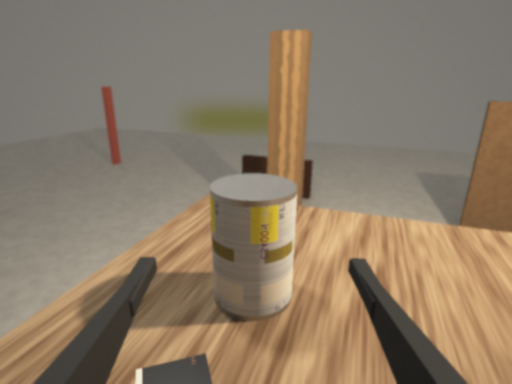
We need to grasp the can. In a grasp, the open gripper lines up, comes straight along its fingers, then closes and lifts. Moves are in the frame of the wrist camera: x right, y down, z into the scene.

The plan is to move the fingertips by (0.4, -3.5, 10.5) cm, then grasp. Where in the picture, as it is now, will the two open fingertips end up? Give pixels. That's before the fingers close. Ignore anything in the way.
(200, 194) and (318, 195)

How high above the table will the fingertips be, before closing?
10.3 cm

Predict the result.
It's held firmly, and lifts cleanly.

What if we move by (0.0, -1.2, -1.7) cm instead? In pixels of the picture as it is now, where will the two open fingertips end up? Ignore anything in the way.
(145, 246) and (358, 247)

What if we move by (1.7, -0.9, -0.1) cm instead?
(188, 246) and (381, 247)
